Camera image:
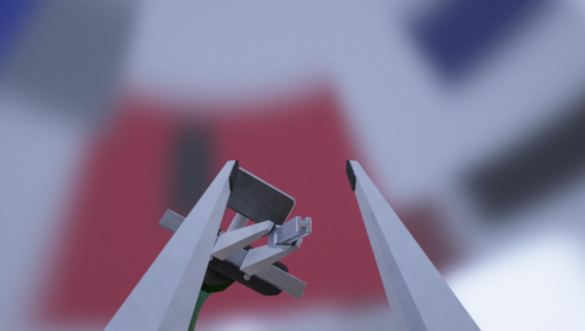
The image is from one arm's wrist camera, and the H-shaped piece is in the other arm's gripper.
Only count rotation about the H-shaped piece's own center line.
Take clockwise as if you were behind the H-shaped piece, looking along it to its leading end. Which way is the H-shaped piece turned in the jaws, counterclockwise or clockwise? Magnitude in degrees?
clockwise, 25 degrees
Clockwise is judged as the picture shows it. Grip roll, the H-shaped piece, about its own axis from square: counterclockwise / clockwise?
counterclockwise
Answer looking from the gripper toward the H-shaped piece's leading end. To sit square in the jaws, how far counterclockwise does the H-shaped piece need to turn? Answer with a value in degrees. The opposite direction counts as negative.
25
